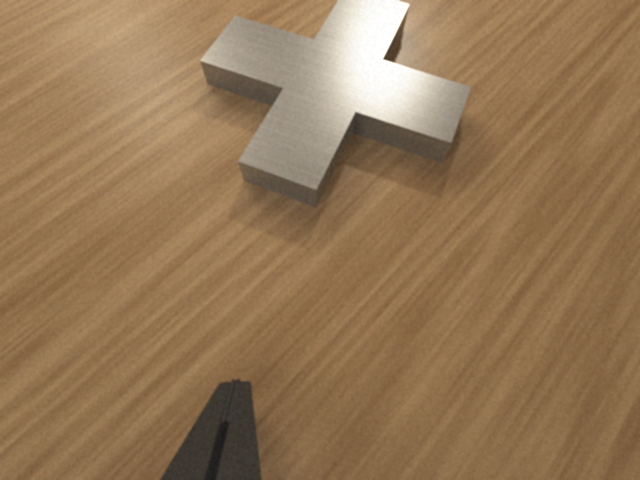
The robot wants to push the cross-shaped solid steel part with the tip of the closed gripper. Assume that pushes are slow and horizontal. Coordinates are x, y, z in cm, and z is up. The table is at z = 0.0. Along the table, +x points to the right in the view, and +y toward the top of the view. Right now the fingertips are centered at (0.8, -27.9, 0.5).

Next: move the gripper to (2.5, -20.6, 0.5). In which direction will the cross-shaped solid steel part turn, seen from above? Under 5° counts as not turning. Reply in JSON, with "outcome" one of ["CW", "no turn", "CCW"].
{"outcome": "no turn"}
